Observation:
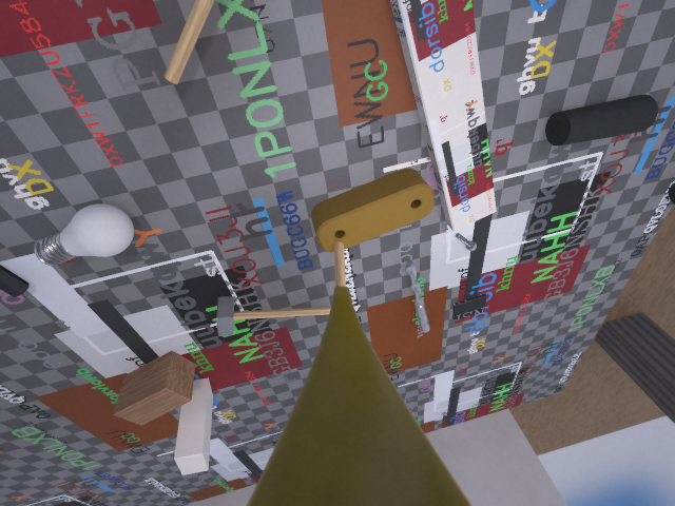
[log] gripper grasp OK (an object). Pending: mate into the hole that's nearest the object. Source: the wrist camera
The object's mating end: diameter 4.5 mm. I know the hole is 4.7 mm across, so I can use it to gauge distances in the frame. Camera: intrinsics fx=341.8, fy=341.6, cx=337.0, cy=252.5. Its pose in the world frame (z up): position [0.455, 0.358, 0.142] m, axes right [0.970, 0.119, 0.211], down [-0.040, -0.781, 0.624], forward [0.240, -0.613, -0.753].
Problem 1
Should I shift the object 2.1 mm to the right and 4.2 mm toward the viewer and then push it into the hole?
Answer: No. Swing the object's back end 12° to the right, pivoting on its leading end. Then make that move, and slide it straight in.
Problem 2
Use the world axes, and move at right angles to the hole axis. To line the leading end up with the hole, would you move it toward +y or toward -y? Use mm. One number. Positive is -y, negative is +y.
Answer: -4.7
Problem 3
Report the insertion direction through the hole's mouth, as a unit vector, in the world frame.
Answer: [0.00, 0.00, -1.00]
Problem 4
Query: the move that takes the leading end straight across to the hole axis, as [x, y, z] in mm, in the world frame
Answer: [0.3, 4.7, 0.0]
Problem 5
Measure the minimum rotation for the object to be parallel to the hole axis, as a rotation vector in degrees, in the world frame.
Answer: [-5, 10, 0]
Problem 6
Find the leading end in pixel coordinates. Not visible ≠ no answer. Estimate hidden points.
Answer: (339, 245)
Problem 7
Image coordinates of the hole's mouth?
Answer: (339, 234)
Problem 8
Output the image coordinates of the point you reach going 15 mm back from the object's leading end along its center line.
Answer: (339, 268)
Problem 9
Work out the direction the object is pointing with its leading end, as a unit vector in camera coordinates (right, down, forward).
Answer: [-0.02, -0.68, 0.73]
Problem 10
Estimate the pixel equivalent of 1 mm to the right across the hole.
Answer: 2.2
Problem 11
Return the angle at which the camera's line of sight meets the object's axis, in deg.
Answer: 42
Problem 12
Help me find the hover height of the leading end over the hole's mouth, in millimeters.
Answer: 2.0
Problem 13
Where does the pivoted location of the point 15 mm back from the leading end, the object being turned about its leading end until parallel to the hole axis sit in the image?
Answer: (346, 266)
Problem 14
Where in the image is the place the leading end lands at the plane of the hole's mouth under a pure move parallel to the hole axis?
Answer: (338, 242)
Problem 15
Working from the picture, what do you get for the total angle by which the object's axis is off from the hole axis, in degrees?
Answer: 12
